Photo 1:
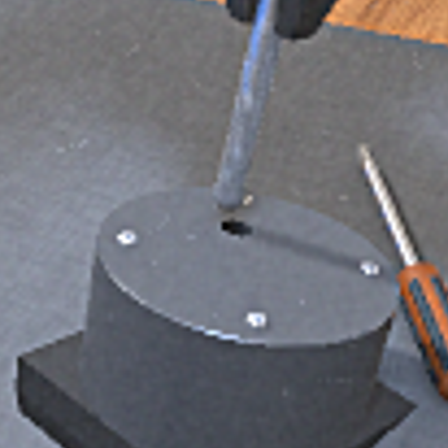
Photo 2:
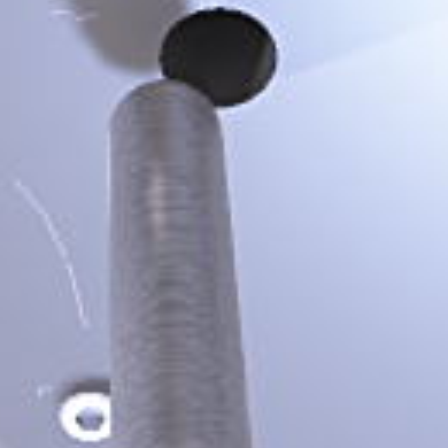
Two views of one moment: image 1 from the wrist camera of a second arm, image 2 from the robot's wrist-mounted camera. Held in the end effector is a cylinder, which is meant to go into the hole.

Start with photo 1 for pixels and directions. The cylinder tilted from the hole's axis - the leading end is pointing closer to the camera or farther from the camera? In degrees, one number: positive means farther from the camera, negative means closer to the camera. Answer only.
1

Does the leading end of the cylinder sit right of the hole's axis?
No

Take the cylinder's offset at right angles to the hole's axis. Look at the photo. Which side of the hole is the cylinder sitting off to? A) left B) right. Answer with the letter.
A

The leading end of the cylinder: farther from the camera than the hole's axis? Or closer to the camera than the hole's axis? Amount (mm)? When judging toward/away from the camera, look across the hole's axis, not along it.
Farther, 1.5 mm

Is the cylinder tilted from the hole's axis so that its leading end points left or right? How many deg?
Left, 2 deg

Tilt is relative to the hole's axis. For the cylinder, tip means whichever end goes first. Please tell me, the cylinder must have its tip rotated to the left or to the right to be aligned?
To the right.
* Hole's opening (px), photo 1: (236, 228)
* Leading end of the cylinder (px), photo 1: (225, 208)
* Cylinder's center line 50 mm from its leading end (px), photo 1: (269, 26)
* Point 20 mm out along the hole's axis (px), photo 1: (251, 159)
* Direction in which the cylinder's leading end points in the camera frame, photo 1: [-0.18, 0.84, 0.50]
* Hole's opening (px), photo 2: (218, 58)
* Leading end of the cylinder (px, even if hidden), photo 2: (163, 106)
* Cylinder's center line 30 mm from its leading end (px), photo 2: (178, 400)
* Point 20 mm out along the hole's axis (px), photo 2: (224, 233)
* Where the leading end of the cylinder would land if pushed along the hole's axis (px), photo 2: (163, 71)
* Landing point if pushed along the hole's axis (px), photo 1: (222, 222)

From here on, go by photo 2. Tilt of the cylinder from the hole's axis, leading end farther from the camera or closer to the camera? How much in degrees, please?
Farther, 1 deg

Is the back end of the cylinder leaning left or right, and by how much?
Right, 2°

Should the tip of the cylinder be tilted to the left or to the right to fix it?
The tip should be tilted to the right.
